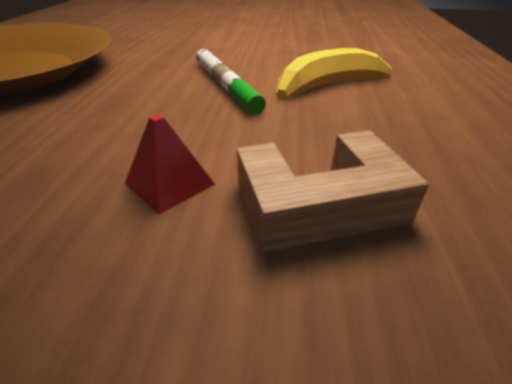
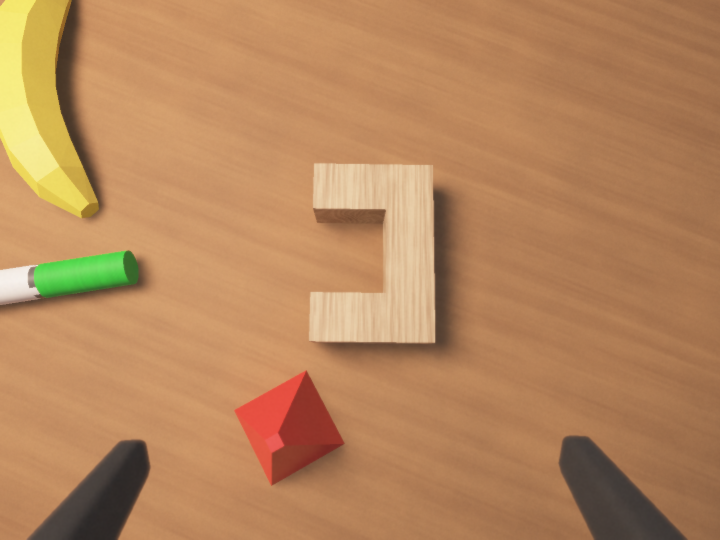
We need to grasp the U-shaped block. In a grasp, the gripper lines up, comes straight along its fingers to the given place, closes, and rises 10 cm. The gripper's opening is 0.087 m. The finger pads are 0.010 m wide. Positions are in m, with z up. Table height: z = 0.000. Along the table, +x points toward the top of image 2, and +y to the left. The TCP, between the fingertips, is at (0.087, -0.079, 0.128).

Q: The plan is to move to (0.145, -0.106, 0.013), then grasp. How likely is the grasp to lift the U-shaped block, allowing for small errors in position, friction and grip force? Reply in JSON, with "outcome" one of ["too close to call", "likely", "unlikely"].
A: {"outcome": "too close to call"}
